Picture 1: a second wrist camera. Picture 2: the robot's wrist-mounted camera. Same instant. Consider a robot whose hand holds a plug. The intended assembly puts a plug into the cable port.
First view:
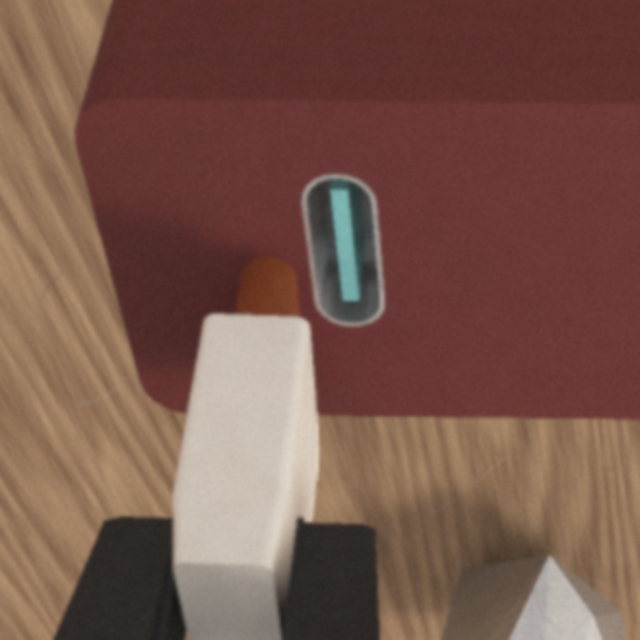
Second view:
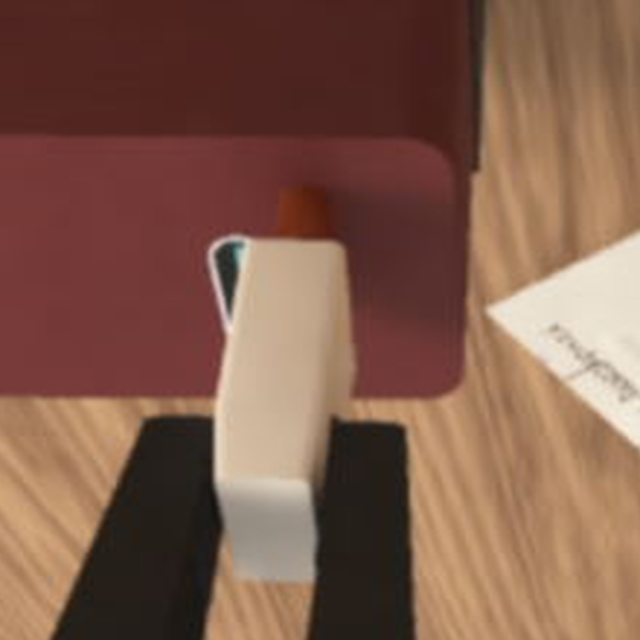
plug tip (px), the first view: (274, 320)
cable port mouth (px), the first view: (344, 253)
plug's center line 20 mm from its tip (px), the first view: (250, 491)
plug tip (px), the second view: (311, 243)
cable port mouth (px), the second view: (250, 299)
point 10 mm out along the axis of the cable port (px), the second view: (237, 376)
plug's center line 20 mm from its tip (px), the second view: (288, 407)
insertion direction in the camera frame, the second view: [0.00, -0.80, 0.61]
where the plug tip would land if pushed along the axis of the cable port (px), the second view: (311, 242)
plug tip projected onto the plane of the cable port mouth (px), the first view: (274, 319)
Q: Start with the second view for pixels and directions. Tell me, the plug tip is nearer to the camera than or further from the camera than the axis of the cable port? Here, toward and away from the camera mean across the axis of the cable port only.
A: nearer
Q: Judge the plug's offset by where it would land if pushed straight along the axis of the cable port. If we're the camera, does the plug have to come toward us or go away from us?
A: away from us
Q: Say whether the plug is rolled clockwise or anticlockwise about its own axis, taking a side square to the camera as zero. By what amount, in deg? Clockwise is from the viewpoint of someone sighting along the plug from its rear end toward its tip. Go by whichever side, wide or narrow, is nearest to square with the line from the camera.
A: anticlockwise, 10 degrees
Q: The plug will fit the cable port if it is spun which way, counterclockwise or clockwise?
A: counterclockwise
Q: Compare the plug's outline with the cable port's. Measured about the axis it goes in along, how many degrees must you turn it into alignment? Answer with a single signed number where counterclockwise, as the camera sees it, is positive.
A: +2 degrees
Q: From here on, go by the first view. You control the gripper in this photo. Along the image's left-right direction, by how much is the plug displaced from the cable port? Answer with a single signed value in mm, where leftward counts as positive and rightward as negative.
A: +5.4 mm
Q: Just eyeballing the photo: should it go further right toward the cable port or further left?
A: It should go further right.
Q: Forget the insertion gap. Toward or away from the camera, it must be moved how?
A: Toward the camera
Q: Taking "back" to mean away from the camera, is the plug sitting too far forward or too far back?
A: too far back
